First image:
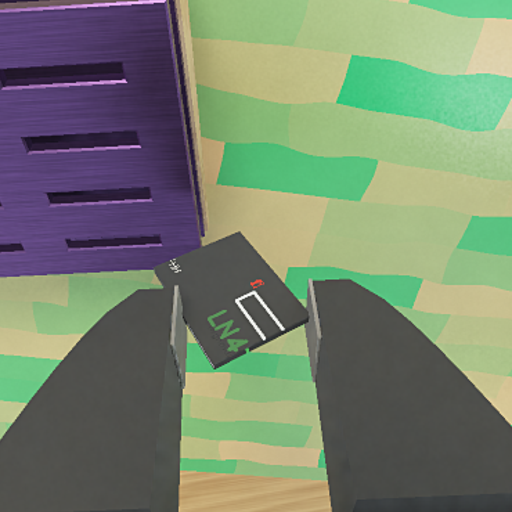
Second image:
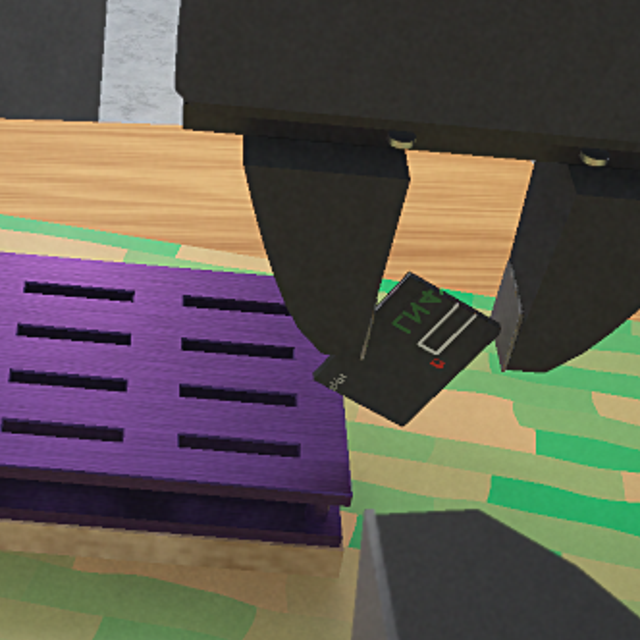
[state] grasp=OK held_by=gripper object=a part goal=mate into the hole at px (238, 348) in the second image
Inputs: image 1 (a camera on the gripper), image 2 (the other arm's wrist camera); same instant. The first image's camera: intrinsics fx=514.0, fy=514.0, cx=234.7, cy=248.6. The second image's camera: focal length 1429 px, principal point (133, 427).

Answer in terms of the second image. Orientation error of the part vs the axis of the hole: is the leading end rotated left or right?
left
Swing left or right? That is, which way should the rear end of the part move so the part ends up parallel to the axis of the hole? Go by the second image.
left
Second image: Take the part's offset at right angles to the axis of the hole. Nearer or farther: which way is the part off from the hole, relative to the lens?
Nearer
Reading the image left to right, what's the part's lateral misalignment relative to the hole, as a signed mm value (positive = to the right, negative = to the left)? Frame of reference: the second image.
+28 mm
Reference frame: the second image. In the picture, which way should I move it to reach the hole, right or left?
left
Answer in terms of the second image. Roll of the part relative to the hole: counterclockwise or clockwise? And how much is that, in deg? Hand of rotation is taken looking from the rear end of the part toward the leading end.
0°
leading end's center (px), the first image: (197, 251)
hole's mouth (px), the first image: (81, 142)
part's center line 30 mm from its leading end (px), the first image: (259, 335)
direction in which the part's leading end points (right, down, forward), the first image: [-0.48, -0.60, 0.64]
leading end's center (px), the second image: (357, 401)
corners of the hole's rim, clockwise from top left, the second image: (183, 338), (293, 348), (293, 358), (182, 349)
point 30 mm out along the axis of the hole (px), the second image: (255, 242)
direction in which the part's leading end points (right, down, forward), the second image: [-0.53, 0.62, 0.58]
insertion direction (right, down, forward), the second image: [-0.07, 0.73, 0.68]
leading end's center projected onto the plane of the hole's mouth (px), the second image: (349, 436)
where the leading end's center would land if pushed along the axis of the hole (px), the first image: (198, 222)
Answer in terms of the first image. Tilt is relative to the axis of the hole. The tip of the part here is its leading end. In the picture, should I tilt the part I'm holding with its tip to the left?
No
